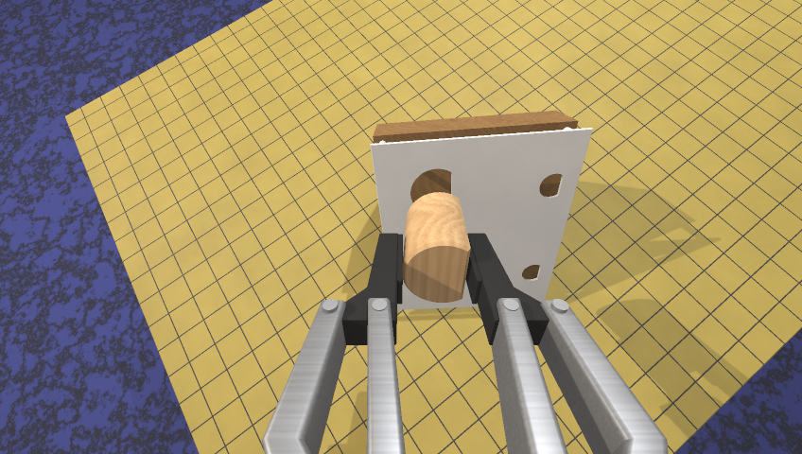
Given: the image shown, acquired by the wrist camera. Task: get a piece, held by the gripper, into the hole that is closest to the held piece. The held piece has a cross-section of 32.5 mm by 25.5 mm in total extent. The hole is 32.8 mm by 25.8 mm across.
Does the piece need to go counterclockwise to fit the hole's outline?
Yes
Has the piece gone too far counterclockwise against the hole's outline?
No
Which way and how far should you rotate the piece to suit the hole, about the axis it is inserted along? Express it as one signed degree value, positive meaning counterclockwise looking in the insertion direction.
+4°
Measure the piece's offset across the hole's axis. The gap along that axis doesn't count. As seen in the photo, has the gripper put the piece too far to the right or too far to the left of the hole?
It has put it too far to the left.
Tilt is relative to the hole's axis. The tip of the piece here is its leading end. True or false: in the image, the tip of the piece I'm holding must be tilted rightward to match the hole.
False
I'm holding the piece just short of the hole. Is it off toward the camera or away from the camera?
It's off toward the camera.
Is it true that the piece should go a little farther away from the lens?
Yes
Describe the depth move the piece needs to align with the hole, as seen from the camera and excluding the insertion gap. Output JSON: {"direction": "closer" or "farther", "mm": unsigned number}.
{"direction": "farther", "mm": 4.2}
